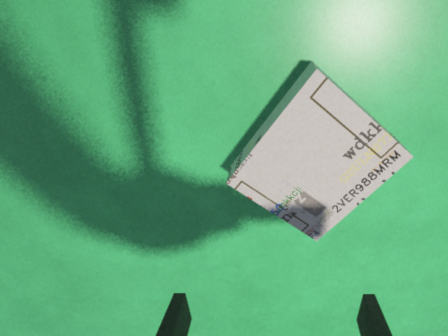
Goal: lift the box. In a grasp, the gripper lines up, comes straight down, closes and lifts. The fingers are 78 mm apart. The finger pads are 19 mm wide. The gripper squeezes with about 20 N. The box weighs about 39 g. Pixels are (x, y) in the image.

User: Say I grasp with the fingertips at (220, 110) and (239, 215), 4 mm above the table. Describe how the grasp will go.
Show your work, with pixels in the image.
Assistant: Way in: clear.
The fingers overlap it by 20 mm from their tips.
They only catch its edge, so the first finger pushes it aside.
Answer: A finger catches its edge, and pushes it aside.
